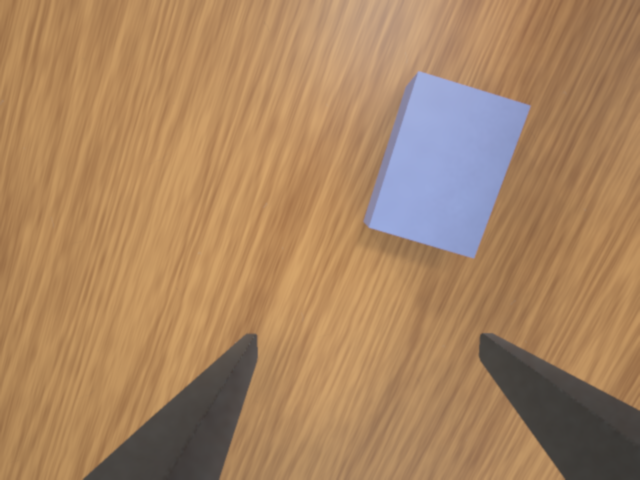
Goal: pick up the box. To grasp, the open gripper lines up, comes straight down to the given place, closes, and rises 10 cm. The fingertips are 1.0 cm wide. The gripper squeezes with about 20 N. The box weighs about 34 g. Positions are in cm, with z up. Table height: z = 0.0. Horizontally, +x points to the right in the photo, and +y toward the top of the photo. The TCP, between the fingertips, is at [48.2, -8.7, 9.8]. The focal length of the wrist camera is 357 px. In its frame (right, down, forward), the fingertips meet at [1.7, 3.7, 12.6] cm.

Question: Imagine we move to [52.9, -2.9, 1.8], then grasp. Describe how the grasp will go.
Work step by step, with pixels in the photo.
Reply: Open fingertips: [368, 180] and [512, 179]
Their height above the table: 1.8 cm
Way in: clear.
The fingers overlap it by 1.1 cm from their tips.
Width at the pads: 6.4 cm
Once gripped, the pads press on it about 15° from head-on.
Weight: about 34 g
Center of mass: [438, 169], 0.6 cm horizontally from the middle of where it's gripped
The pads can hold that.
Answer: It's held firmly, and lifts cleanly.
